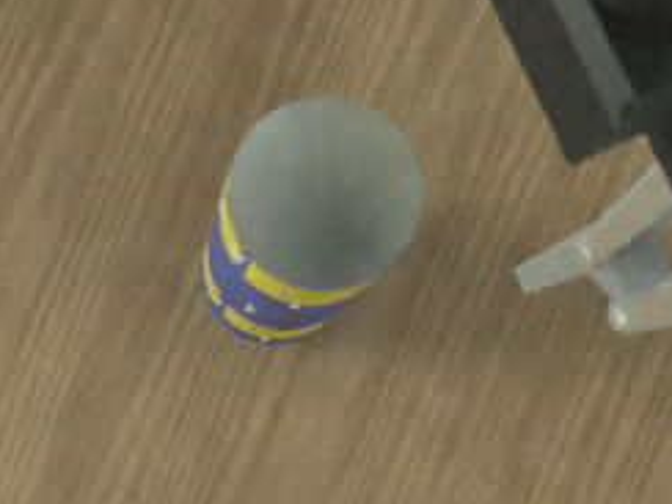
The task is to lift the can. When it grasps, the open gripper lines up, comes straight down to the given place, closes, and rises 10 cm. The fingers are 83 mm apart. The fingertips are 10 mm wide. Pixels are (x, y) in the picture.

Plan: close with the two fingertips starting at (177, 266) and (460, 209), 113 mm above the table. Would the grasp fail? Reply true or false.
false
